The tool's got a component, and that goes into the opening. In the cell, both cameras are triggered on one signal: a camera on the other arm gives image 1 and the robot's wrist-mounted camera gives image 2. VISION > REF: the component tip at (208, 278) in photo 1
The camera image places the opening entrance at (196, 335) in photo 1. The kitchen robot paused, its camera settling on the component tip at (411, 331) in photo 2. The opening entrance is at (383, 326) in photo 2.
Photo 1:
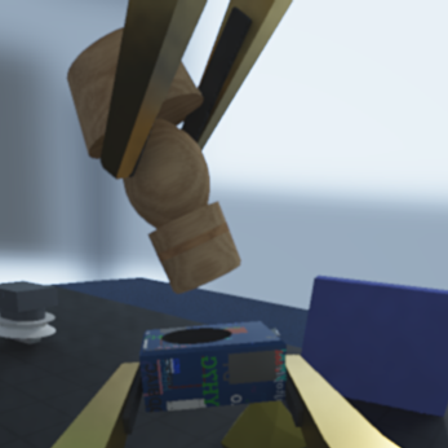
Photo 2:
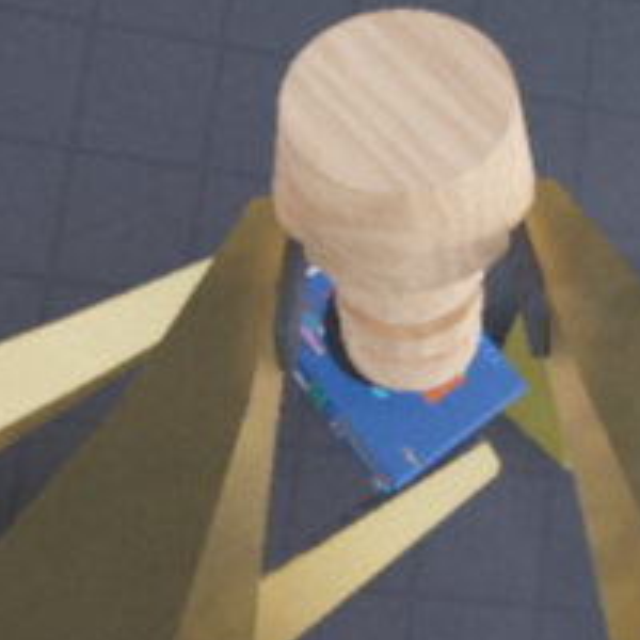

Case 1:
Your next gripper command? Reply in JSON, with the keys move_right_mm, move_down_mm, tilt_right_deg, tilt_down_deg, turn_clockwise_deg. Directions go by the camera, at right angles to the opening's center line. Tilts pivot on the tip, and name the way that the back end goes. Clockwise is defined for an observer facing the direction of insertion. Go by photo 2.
{"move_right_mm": -2.2, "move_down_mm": -4.3, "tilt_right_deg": 11, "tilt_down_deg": 17, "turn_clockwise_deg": 0}
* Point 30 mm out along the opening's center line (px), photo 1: (190, 239)
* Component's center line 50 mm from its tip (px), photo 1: (137, 109)
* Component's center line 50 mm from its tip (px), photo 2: (401, 159)
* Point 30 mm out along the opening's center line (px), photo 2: (410, 292)
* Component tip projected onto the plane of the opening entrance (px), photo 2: (395, 349)
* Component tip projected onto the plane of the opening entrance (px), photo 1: (211, 334)
